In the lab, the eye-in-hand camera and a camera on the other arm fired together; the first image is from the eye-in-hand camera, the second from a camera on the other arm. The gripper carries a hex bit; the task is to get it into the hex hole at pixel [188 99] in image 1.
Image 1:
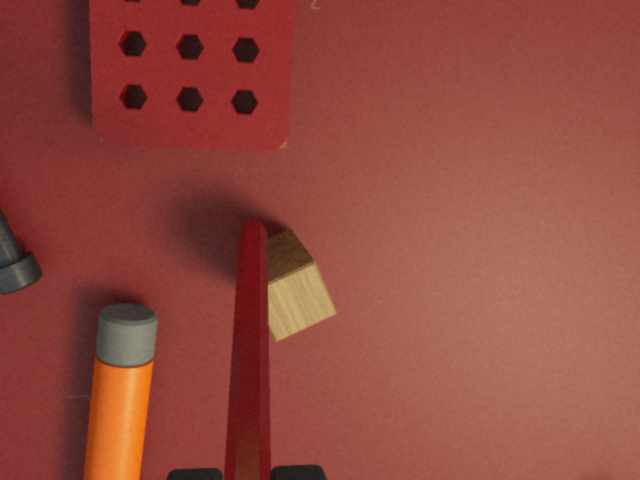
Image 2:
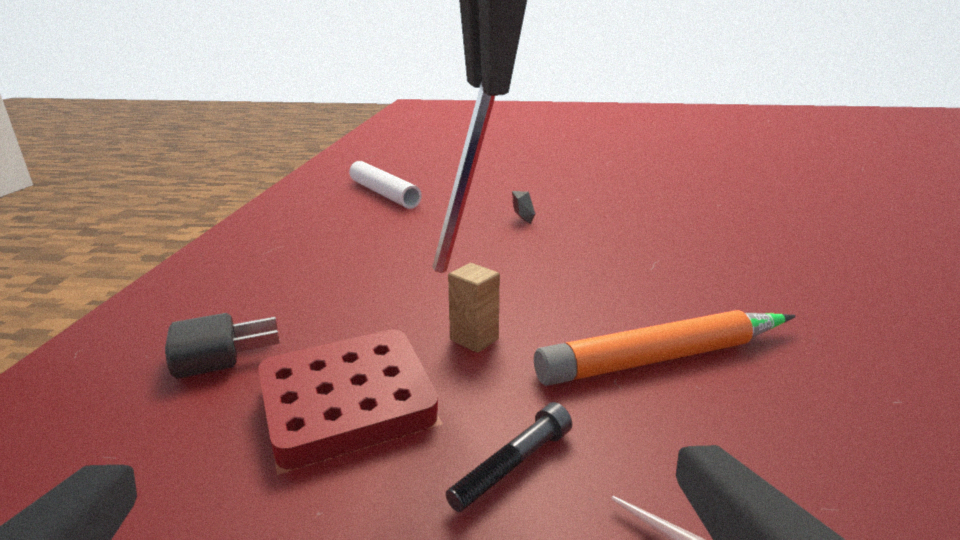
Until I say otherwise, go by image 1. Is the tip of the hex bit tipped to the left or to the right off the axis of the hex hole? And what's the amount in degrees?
1.4° right
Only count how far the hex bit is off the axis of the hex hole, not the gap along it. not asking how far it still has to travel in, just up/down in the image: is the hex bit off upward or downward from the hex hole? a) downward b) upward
a
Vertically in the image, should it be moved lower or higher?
Higher
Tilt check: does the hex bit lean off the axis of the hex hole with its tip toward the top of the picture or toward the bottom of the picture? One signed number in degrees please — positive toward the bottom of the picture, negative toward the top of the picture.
-13.7
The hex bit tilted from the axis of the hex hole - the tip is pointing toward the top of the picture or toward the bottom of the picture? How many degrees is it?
13.7° up
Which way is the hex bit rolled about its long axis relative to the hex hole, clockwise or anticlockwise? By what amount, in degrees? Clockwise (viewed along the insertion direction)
1.4° anticlockwise
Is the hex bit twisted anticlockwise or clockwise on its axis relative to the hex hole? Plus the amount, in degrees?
1.4° anticlockwise
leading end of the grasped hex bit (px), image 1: (253, 231)
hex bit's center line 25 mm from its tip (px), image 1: (251, 291)
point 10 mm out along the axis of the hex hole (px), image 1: (185, 101)
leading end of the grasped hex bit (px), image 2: (439, 270)
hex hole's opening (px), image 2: (391, 371)
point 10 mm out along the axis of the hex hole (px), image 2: (390, 351)
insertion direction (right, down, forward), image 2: [-0.05, 0.85, 0.52]
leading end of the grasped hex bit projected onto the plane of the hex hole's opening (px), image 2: (438, 331)
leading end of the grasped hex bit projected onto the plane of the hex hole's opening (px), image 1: (252, 203)
